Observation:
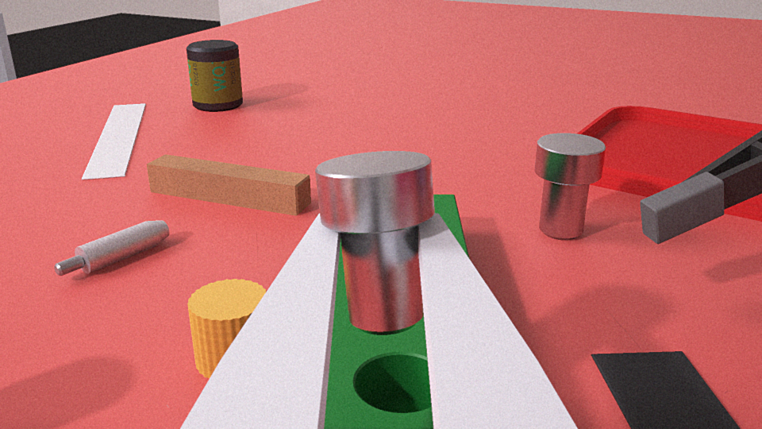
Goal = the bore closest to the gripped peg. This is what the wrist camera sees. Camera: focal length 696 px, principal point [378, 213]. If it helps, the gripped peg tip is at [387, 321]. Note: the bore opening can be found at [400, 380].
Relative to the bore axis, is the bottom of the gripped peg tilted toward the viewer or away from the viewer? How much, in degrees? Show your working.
Bottom at [387, 321]
30 mm back along its center line: [377, 213]
If it were straight, that would be at [387, 219]
The difference has a component of 7.6 px away from the viewer
At about 1.68 px/mm, that's 7.6 / 1.68 = 4.5 mm
Its tail end leans asin(4.5 / 30) = 9° that way, so its bottom points toward the viewer
=> 9° toward
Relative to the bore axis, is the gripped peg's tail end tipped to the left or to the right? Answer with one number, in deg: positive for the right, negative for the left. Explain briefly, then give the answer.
Bottom at [387, 321]
30 mm back along its center line: [377, 213]
If it were straight, that would be at [387, 219]
The difference has a component of 10.7 px to the left
At about 3.97 px/mm, that's 10.7 / 3.97 = 2.7 mm
Its tail end leans asin(2.7 / 30) = 5° that way, so its bottom points to the right
=> -5
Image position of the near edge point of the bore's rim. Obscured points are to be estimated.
[401, 411]
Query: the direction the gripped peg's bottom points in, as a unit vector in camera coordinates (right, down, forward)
[0.08, 0.96, 0.27]
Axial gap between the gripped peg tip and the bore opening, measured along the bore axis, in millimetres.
19.1 mm
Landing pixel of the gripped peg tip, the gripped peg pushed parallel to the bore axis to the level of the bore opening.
[386, 379]
